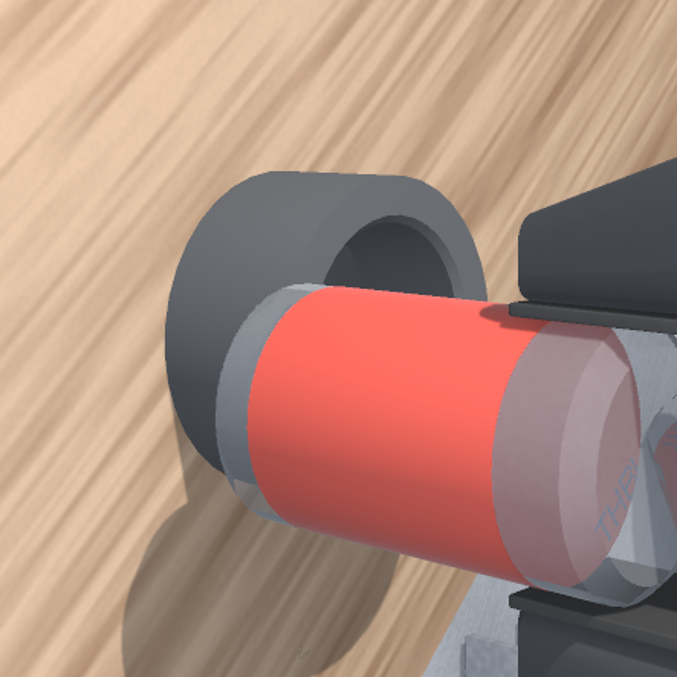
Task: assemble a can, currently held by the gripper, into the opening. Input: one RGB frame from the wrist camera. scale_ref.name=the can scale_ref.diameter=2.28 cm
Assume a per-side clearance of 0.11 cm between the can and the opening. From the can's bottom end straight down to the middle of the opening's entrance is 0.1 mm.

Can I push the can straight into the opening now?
Not yet. Shift the can 7.4 mm up in the image and 16.3 mm away from the camera. Then guide it straight in.
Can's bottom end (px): (282, 399)
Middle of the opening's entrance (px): (393, 341)
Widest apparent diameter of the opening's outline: 240 px
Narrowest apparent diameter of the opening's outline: 146 px
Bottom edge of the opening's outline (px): (377, 461)
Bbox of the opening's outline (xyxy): [315, 223, 462, 462]
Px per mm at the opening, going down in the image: 9.6
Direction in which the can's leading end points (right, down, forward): [-0.71, 0.00, 0.70]
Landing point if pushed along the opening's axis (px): (281, 399)
